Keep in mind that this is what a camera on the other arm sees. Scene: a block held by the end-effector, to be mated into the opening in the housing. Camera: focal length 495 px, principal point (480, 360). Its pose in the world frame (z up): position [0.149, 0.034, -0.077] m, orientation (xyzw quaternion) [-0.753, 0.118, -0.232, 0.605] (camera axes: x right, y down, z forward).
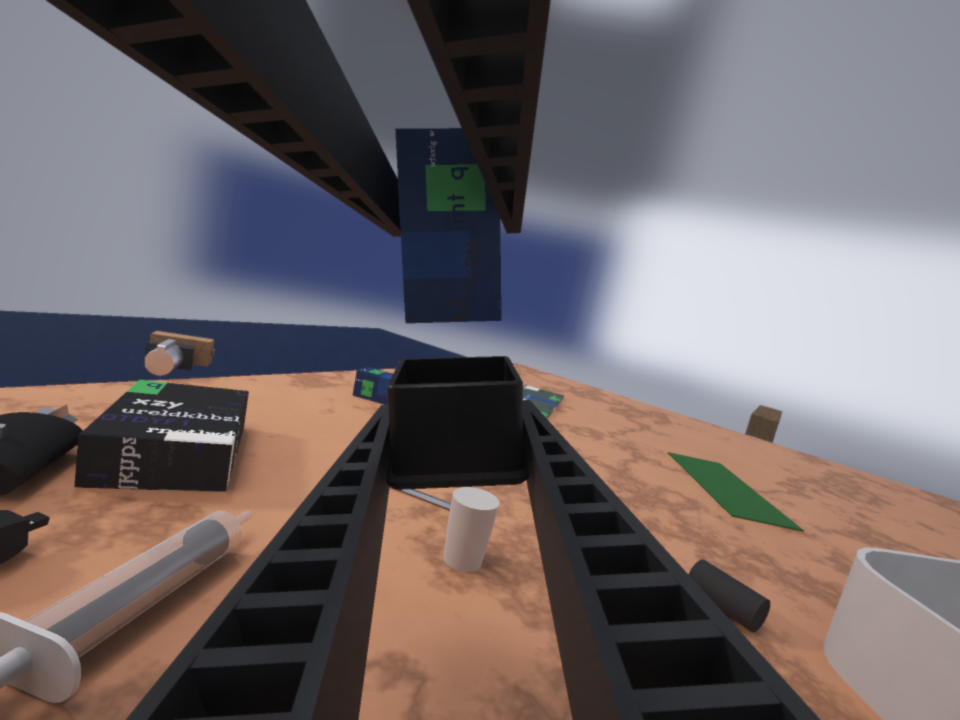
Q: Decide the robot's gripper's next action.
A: It's lined up and straight, so guide it straight in.
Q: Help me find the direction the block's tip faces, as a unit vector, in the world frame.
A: [0.22, -0.07, -0.97]
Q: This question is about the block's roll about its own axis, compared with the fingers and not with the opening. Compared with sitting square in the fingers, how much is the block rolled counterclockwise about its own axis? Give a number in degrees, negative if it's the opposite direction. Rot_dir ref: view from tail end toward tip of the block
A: 17
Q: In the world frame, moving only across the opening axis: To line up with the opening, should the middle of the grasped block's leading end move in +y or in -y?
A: -y
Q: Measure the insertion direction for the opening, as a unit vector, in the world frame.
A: [0.22, -0.07, -0.97]
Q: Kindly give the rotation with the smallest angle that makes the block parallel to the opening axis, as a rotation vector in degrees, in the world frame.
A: [0, 0, 0]
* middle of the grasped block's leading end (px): (453, 316)
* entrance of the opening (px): (455, 369)
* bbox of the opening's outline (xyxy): [393, 356, 516, 384]
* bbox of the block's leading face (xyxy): [405, 310, 501, 323]
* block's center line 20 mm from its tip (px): (450, 233)
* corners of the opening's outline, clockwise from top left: (405, 359), (503, 356), (516, 380), (393, 384)
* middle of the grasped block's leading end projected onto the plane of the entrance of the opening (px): (455, 367)
